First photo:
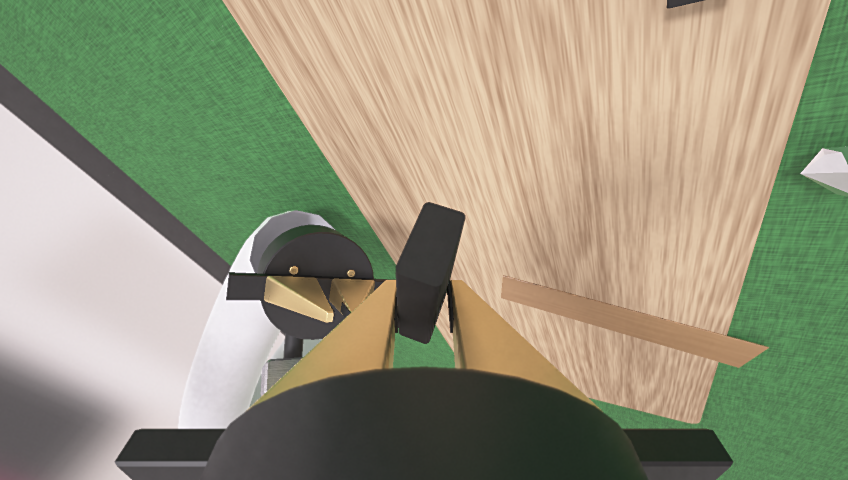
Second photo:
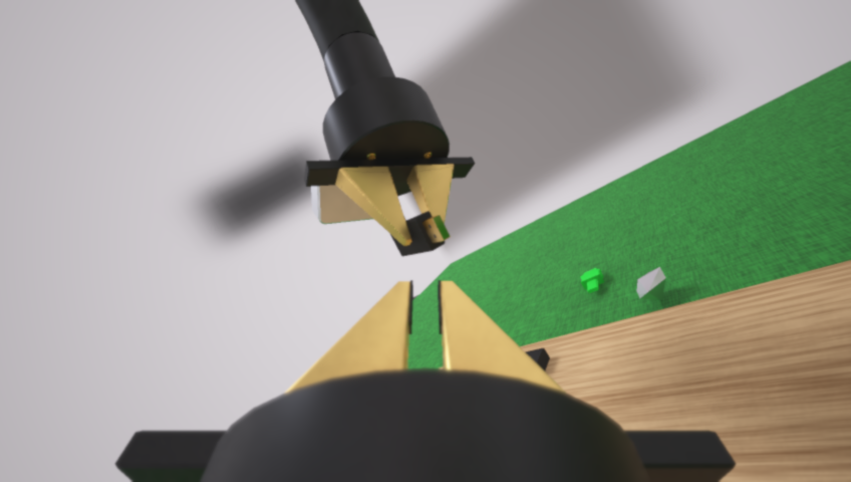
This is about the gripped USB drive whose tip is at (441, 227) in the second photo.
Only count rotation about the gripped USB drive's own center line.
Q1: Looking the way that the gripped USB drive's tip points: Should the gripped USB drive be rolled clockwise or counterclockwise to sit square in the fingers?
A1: Counterclockwise
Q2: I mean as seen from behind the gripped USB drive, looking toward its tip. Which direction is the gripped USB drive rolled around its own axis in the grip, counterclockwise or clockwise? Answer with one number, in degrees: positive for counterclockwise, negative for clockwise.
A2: -19.6
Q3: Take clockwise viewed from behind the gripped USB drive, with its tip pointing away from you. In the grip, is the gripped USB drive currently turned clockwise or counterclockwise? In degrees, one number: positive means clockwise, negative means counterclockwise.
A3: +19.6
